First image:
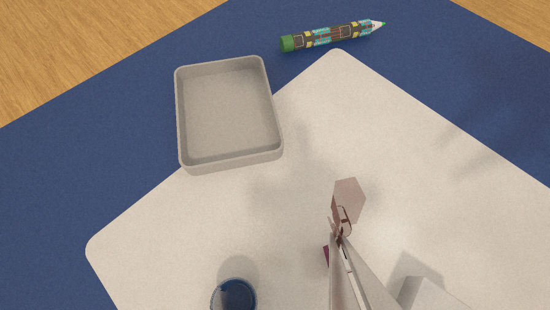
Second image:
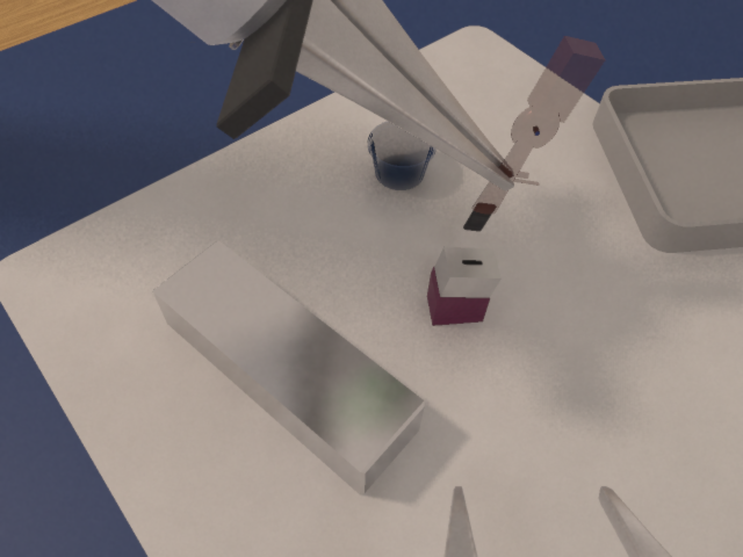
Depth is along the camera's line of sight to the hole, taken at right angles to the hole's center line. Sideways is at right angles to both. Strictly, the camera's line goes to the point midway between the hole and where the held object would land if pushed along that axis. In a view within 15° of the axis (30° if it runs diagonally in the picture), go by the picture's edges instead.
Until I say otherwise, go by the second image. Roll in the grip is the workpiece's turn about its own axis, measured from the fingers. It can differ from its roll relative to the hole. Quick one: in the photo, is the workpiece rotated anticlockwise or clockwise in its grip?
It's rotated anticlockwise in its grip.

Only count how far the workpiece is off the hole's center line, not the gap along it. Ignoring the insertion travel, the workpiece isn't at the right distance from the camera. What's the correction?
Bring it closer to the camera.

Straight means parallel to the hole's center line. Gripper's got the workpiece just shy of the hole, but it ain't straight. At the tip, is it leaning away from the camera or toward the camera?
Toward

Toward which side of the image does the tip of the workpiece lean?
Left

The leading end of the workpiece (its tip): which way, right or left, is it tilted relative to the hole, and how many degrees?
Left, 4°

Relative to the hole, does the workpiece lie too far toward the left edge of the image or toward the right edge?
It lies too far toward the left edge.

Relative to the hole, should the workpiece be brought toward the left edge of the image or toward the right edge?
It should be brought toward the right edge.

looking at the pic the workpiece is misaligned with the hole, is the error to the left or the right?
to the left
